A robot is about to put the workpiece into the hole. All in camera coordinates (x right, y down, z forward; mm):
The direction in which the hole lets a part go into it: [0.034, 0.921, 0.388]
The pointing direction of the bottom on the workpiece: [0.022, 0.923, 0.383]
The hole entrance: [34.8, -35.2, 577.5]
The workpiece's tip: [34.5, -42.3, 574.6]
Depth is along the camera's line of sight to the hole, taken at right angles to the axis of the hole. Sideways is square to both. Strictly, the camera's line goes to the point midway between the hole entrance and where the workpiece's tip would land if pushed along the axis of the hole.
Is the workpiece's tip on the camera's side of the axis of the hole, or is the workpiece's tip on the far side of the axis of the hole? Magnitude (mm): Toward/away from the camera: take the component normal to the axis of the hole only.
0.0 mm
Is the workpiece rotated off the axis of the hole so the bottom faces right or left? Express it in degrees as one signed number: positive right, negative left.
-1
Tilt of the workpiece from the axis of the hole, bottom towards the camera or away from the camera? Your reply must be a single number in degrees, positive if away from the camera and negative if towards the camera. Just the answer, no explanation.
0
